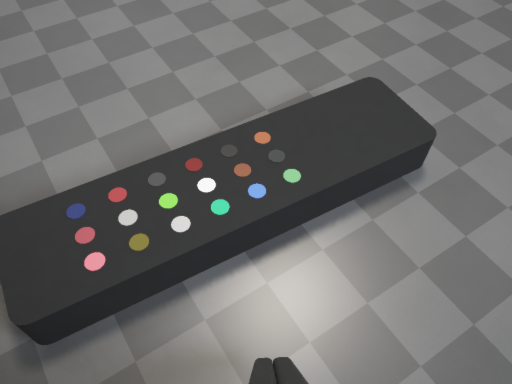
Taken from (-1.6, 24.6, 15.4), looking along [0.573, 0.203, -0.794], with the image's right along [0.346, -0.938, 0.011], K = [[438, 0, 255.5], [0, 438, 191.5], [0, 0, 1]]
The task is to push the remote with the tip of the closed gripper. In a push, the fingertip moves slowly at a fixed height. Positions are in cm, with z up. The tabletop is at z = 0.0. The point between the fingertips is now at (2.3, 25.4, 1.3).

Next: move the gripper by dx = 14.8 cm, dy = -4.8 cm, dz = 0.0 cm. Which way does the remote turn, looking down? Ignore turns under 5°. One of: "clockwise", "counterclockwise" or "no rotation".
no rotation

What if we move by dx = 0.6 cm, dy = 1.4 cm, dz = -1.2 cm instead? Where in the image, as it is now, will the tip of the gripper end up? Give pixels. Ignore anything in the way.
(237, 345)
